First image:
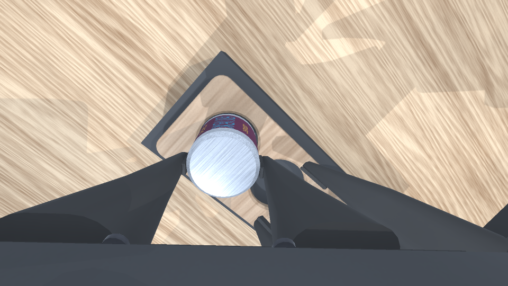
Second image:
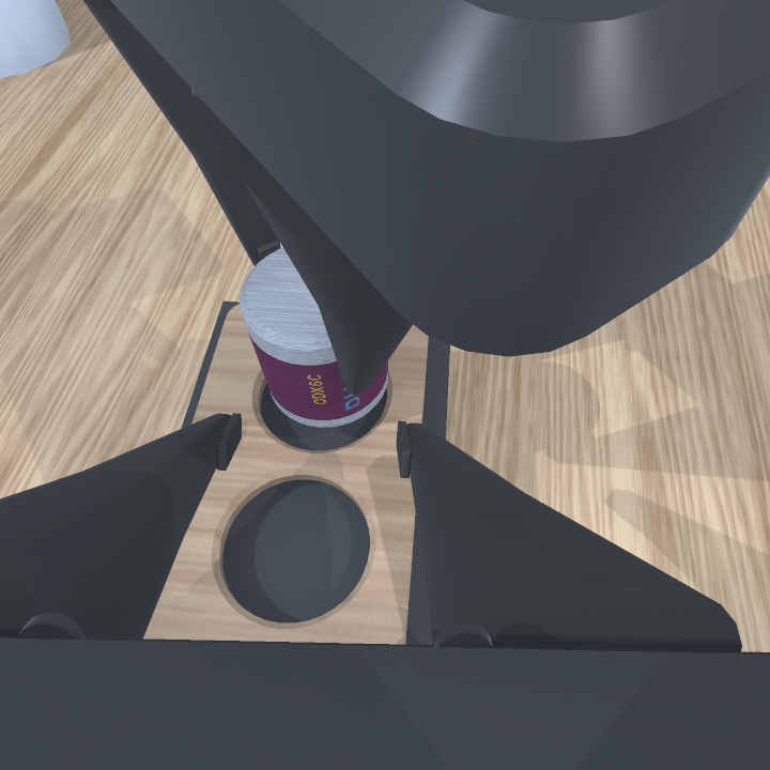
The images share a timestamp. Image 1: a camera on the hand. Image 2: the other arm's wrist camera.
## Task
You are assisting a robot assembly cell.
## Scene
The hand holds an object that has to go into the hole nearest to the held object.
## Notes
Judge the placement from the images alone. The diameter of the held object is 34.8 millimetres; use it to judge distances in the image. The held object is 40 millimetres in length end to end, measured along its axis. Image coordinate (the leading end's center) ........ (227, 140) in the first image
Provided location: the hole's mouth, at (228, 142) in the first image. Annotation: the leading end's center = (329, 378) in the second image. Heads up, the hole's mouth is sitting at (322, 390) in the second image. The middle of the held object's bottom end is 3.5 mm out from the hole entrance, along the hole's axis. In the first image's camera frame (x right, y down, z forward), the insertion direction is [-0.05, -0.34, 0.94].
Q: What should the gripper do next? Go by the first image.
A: Move the object 2.9 mm away from the camera. Then guide it straight in.
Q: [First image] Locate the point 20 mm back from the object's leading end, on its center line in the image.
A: (225, 152)
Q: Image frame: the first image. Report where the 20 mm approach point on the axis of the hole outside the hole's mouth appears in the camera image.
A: (226, 154)
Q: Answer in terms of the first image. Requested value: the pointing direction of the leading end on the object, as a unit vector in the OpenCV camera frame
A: [-0.05, -0.34, 0.94]
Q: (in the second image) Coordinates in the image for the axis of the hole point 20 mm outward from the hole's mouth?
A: (313, 350)
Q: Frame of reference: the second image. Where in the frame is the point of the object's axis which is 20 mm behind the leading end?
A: (321, 337)
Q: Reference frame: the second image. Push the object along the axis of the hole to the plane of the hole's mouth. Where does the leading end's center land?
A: (330, 385)
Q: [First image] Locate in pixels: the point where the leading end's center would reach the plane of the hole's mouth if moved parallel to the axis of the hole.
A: (228, 138)
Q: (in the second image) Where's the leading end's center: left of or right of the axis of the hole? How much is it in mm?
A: 2.7 mm right
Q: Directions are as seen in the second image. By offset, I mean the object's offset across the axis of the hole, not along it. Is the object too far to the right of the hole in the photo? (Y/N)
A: Y
